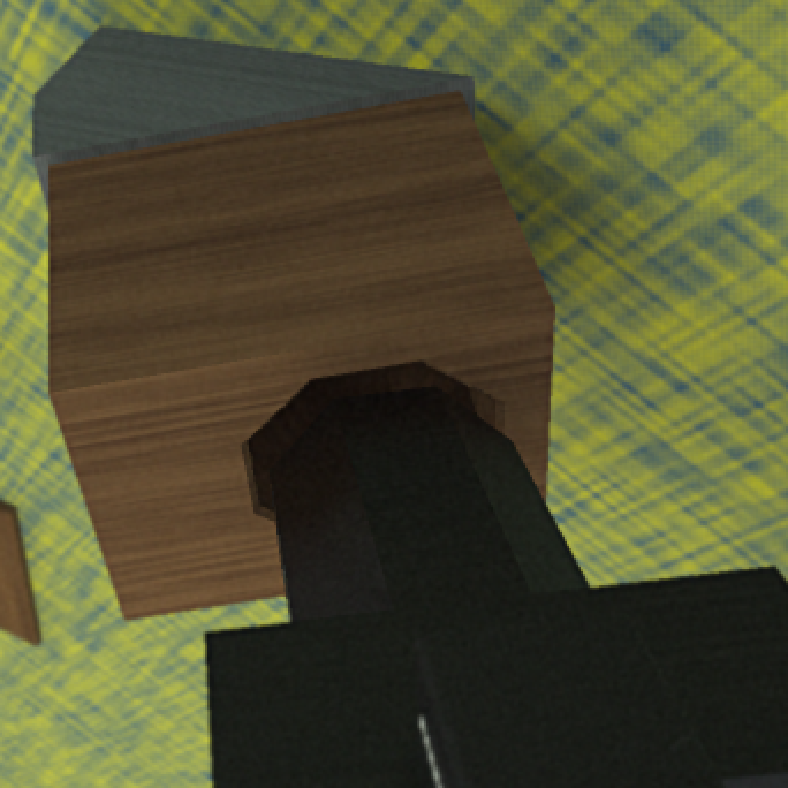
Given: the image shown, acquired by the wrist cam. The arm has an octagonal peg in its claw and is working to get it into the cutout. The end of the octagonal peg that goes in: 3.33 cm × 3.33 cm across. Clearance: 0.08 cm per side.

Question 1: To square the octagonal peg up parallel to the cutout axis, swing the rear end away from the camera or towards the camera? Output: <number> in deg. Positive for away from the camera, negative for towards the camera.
20

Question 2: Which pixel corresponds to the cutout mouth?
(374, 459)

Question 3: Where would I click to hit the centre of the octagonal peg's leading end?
(393, 499)

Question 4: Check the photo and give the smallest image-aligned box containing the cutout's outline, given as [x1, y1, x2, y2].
[250, 368, 496, 539]

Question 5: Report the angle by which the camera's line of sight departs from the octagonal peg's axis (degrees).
32

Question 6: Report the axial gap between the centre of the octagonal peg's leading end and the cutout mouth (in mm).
8

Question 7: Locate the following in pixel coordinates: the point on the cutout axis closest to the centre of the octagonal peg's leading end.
(385, 501)

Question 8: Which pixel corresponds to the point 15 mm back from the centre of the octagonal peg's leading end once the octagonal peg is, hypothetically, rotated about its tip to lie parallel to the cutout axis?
(416, 587)

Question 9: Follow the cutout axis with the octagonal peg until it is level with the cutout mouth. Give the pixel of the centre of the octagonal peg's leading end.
(383, 457)
